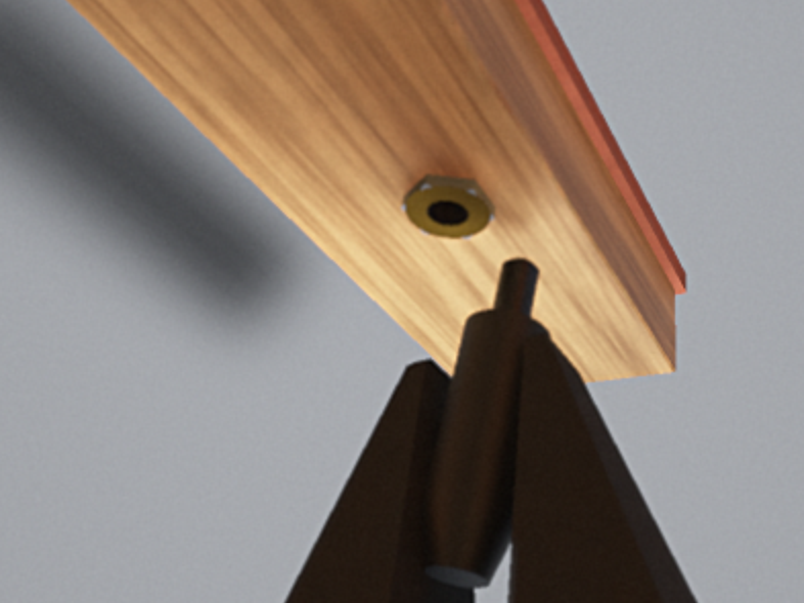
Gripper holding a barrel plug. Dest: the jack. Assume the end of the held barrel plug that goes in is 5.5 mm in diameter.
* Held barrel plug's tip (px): (521, 264)
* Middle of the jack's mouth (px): (447, 213)
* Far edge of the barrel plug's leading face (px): (520, 272)
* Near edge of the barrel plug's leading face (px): (522, 257)
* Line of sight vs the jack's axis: 53 degrees
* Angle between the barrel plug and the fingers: 10 degrees
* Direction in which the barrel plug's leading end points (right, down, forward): [0.21, -0.84, 0.49]
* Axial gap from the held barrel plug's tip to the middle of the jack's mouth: 3 mm
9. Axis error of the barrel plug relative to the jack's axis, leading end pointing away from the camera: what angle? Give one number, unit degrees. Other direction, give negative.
-1
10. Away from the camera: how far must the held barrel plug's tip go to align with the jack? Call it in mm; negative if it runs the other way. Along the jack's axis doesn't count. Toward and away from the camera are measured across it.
-6
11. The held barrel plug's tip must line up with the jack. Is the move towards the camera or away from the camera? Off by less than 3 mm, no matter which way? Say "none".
Towards
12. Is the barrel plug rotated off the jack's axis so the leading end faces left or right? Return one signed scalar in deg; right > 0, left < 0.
+5
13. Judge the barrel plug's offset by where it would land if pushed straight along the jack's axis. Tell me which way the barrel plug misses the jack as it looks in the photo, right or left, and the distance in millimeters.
Right, 11 millimeters
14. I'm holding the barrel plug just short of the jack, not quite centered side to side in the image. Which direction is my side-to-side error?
Rightward.
